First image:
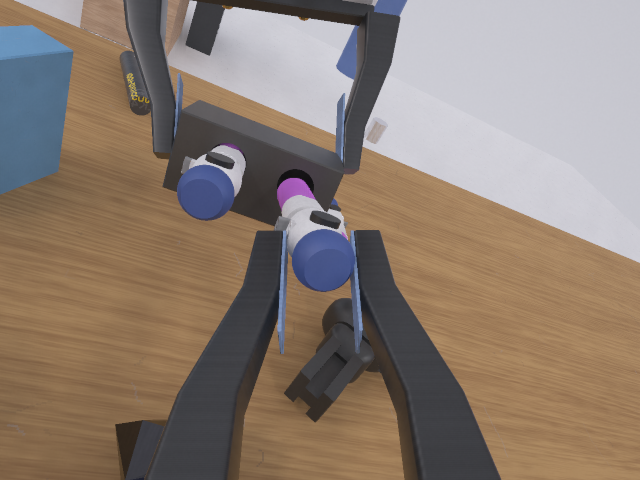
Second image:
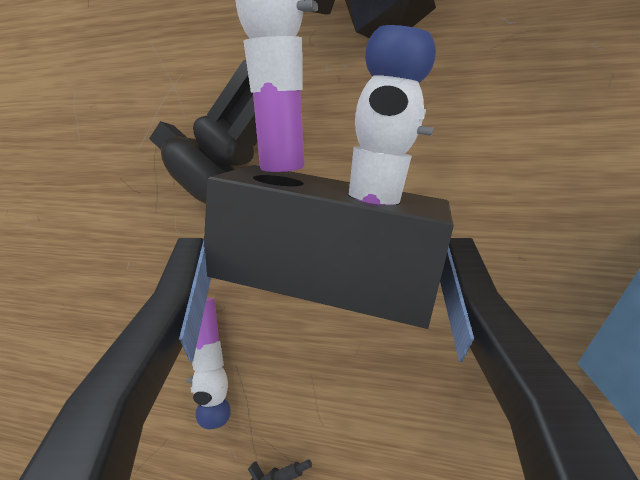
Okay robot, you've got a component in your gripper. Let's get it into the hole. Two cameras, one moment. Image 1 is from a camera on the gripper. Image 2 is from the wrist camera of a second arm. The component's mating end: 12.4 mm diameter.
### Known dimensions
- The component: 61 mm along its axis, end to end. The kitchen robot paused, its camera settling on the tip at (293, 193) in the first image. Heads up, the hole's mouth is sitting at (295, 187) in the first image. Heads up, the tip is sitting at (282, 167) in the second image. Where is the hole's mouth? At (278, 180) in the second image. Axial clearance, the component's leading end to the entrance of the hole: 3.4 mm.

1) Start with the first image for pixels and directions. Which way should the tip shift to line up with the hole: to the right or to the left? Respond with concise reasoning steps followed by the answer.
Tip at (293, 193), hole at (295, 187)
Gap along the axis ≈ 3.4 mm
Pushed straight in, it lands at (293, 190)
Its miss has a component of 1.6 px to the left
Scale that way ≈ 2.63 px/mm
Offset = 1.6 / 2.63 = 0.6 mm
=> Right
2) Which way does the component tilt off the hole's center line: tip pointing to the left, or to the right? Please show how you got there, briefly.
Tip at (293, 193)
50 mm back along its center line: (319, 251)
If it were straight, that would be at (285, 253)
The difference has a component of 33.5 px to the right
At about 3.68 px/mm, that's 33.5 / 3.68 = 9.1 mm
Its rear end leans asin(9.1 / 50) = 10° that way, so its tip points to the left
=> Left
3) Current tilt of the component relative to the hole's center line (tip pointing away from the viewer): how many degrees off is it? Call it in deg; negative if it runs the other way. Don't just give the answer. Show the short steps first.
Tip at (293, 193)
50 mm back along its center line: (319, 251)
If it were straight, that would be at (285, 253)
The difference has a component of 4.5 px toward the viewer
At about 3.29 px/mm, that's 4.5 / 3.29 = 1.4 mm
Its rear end leans asin(1.4 / 50) = 2° that way, so its tip points away from the viewer
=> 2
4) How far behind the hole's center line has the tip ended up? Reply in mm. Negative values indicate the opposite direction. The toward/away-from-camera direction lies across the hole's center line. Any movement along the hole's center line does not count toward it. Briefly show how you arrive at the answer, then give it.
The first image: tip at (293, 193), hole at (295, 187)
The second image: tip at (282, 167), hole at (278, 180)
Let g be the gap along the axis, d the offset away from the first image's camera, and s the offset to the right in the first image
s ≈ -0.6 mm
In the first image it looks 2.4 mm out along the axis: 0.31 g + 0.95 d + 0.01 s = 2.4
In the second image it looks 3.6 mm out along the axis: 0.98 g + 0.18 d + 0.01 s = 3.6
Solving: g = 3.4 mm, d = 1.4 mm
=> 1.4
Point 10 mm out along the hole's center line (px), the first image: (294, 195)
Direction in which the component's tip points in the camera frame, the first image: [-0.20, -0.43, 0.88]
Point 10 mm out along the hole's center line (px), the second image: (282, 143)
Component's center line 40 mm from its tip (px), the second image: (270, 5)
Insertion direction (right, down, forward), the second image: [-0.14, 0.94, 0.32]
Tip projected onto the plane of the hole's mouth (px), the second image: (281, 179)
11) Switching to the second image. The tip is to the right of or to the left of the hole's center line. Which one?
Right
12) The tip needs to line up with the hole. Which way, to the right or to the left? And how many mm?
Left, 0.7 mm
